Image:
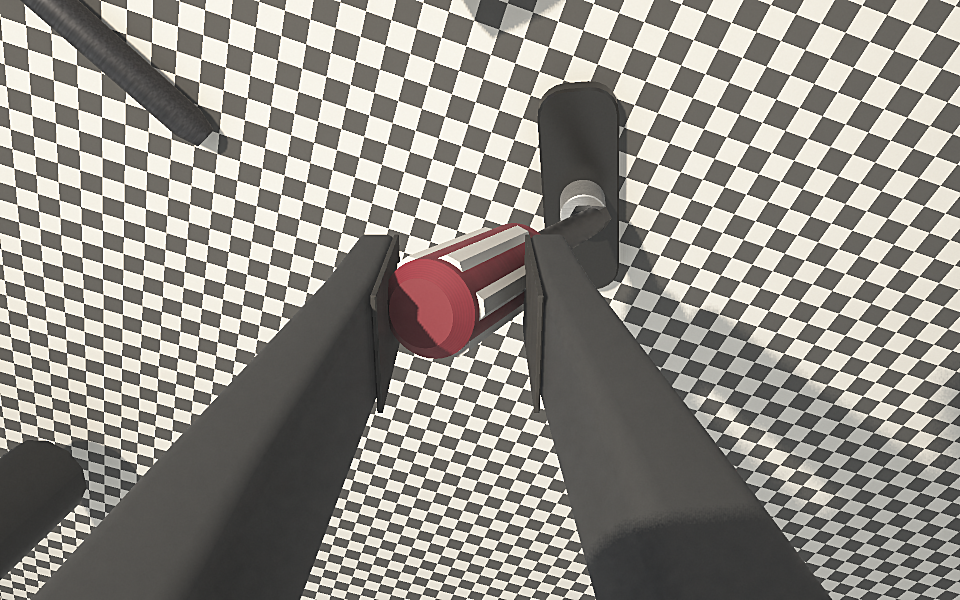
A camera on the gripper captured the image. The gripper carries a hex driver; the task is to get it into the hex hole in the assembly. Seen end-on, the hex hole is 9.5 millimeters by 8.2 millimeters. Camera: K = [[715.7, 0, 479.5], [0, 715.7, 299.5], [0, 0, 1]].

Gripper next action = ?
Tilt the hex driver's rear end 15.4 degrees right and 22.7 degrees away from the camera, pivoting on its tip. Roll it 2.4 degrees counterclockwise, as seen from its rear end. Shift the hex driver 5 mm left and 1 mm away from the camera. Then slide it straight in.
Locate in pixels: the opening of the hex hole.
(583, 215)
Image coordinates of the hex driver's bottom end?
(599, 217)
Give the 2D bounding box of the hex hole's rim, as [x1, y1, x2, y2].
[570, 205, 596, 226]
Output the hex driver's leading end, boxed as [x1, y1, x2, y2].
[588, 207, 609, 227]
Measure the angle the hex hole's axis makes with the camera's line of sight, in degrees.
29.2 degrees
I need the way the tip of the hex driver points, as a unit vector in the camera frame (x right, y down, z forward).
[0.40, -0.24, 0.89]
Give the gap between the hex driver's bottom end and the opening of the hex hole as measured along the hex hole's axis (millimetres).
3 mm
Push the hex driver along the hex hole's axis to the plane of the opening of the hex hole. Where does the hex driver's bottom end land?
(598, 213)
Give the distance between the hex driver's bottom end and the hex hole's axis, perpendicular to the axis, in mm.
5 mm
